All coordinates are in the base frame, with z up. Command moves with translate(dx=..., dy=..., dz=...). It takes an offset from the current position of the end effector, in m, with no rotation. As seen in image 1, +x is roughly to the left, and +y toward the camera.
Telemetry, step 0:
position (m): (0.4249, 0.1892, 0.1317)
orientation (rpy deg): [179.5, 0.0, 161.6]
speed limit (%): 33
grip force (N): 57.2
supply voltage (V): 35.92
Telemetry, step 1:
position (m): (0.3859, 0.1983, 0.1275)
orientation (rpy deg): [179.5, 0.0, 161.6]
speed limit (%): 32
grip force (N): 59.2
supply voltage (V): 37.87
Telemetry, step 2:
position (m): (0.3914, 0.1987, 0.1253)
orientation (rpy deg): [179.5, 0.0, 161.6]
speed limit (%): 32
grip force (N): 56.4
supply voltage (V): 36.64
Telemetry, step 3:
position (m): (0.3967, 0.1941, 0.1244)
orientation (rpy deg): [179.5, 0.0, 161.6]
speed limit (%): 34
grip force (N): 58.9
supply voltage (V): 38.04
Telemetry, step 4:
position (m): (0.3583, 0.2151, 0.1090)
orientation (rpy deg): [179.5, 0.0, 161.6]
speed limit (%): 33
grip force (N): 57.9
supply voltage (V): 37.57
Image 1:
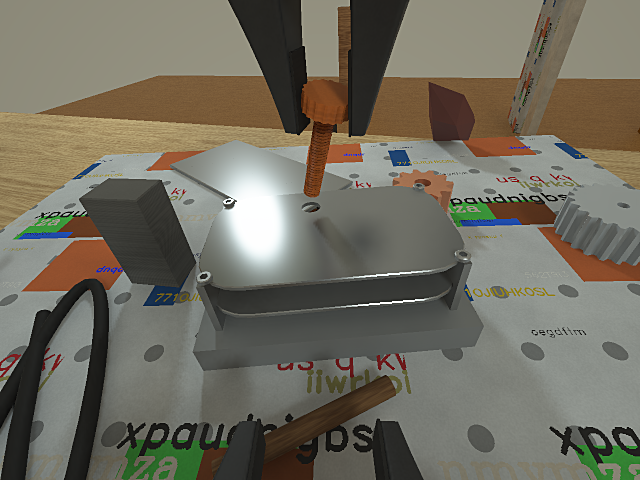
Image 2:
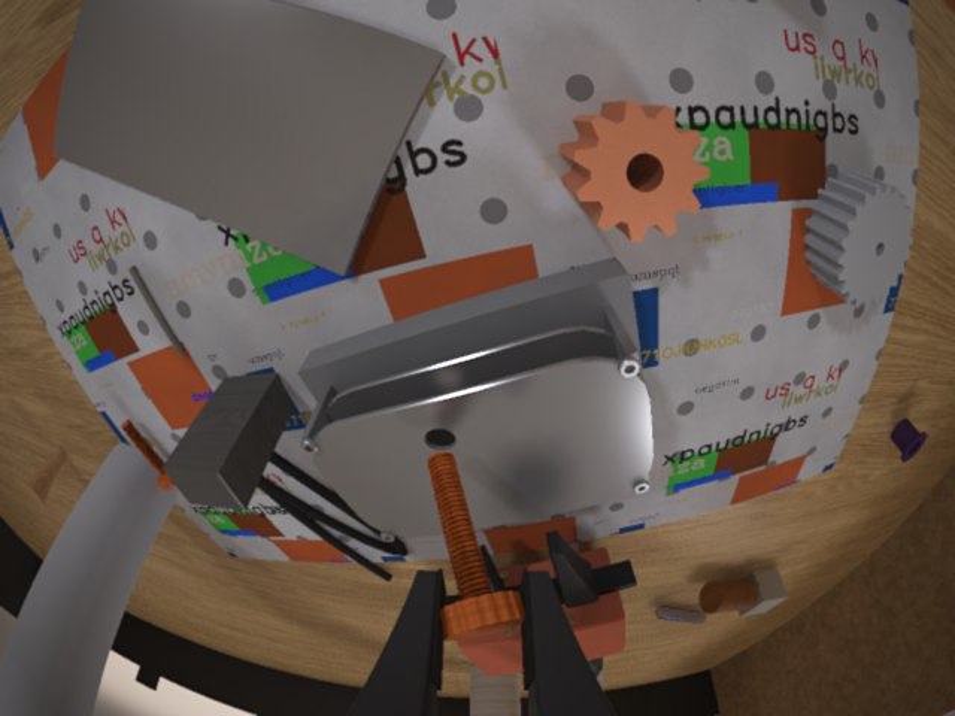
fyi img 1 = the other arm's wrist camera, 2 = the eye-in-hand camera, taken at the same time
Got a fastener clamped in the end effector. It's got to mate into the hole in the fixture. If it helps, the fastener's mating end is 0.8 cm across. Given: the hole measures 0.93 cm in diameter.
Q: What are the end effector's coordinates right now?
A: (0.3583, 0.2151, 0.1090)

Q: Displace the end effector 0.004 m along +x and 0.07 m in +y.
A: translate(dx=0.0040, dy=0.0700, dz=0.0000)
